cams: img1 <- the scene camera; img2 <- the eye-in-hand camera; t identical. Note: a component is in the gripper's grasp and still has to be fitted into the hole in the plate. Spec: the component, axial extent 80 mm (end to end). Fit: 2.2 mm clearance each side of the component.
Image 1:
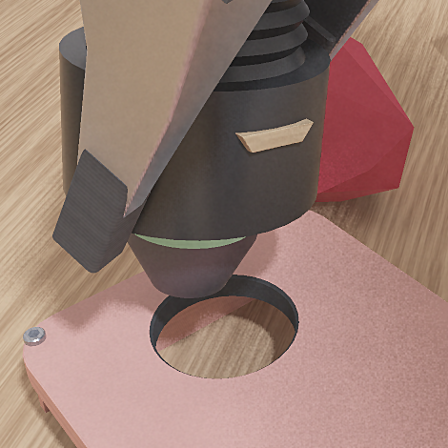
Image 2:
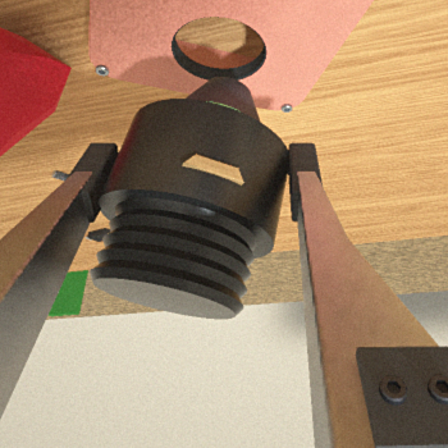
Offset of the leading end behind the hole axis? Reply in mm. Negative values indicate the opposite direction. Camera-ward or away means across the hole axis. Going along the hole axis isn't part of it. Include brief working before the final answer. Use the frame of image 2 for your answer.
Image 2: leading end at [228, 91], hole at [219, 52]
Image 1: leading end at [189, 277], hole at [224, 322]
Let g be the gap along the axis, d the offset away from image 2's camera, and s the offset to the right in image 2
s ≈ 4.5 mm
In image 2 it looks 14.9 mm out along the axis: 0.74 g + 0.67 d - 0.01 s = 14.9
In image 1 it looks -7.5 mm across the axis (right is positive): -0.69 d - 0.73 s = -7.5
Solving: g = 14.7 mm, d = 6.1 mm
So: 6.1
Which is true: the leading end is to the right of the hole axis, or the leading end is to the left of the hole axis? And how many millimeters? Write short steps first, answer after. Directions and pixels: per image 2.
Leading end at [228, 91], hole at [219, 52]
Gap along the axis ≈ 14.7 mm
Pushed straight in, it lands at [230, 63]
Its miss has a component of 11.3 px to the right
Scale that way ≈ 2.5 px/mm
Offset = 11.3 / 2.5 = 4.5 mm
So: Right, 4.5 mm
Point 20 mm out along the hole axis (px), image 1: [218, 260]
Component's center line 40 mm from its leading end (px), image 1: [194, 123]
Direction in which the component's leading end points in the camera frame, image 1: [-0.08, 0.92, 0.39]
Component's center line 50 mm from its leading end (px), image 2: [193, 208]
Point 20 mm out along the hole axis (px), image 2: [216, 92]
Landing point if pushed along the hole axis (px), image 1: [194, 322]
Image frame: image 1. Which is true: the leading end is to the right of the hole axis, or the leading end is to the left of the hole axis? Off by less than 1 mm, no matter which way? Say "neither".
Left
